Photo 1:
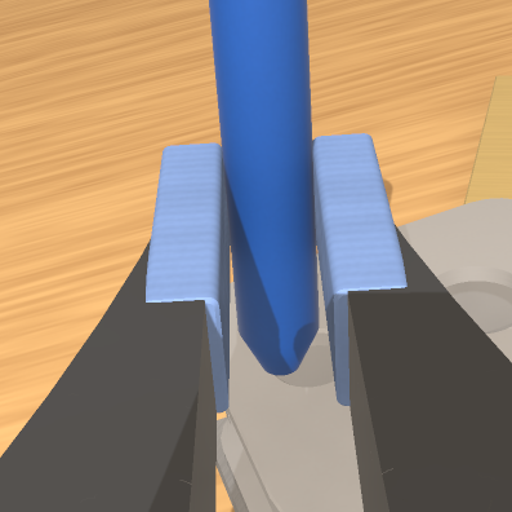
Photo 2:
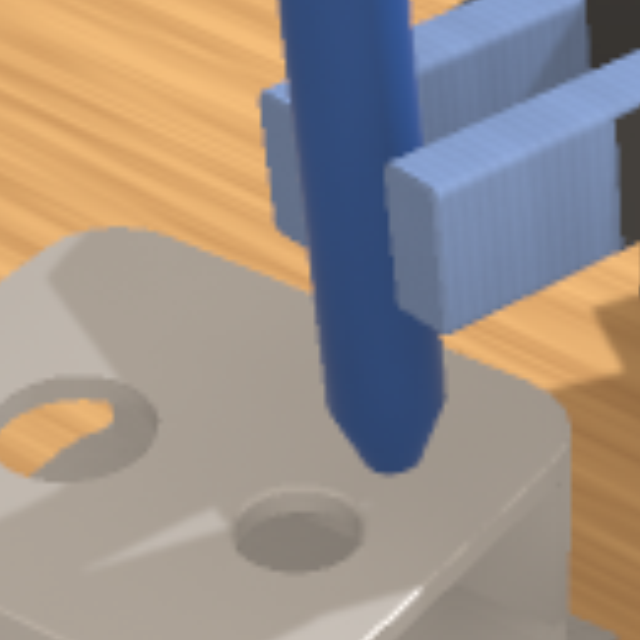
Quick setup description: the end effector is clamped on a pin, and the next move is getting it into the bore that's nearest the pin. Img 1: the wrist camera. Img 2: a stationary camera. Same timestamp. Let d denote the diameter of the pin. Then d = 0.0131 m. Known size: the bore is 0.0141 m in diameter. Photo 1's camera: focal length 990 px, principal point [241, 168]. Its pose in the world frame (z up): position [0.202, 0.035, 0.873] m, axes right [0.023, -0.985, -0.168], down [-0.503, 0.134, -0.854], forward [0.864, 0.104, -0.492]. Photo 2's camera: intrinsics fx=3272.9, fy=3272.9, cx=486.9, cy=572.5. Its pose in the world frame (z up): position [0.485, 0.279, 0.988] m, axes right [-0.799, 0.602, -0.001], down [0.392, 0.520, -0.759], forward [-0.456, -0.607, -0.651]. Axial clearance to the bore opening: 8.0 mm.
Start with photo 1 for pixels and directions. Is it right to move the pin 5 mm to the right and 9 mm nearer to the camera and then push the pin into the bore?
No. That move goes the wrong way. Swing the pin's top 6° to the left, pivoting on its bottom. Shift the pin 5 mm to the right and 9 mm further from the camera. Then push it straight in.
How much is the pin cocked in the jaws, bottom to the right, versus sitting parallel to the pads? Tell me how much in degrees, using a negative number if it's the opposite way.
0
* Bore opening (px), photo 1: [312, 356]
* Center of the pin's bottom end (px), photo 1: [280, 362]
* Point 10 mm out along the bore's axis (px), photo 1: [304, 312]
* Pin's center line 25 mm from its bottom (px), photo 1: [272, 234]
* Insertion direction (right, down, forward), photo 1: [0.17, 0.85, 0.49]
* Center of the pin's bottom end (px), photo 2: [392, 457]
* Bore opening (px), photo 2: [298, 527]
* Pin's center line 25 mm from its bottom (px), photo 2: [371, 260]
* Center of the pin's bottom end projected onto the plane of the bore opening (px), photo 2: [394, 514]
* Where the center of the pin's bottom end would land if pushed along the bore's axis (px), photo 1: [288, 398]
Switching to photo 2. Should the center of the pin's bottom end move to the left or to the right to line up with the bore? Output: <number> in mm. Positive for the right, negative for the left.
-11
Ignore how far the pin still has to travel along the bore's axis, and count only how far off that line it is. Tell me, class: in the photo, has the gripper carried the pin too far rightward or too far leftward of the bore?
It has carried it too far rightward.
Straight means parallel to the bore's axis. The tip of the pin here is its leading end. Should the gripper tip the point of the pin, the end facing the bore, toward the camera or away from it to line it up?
Away from it
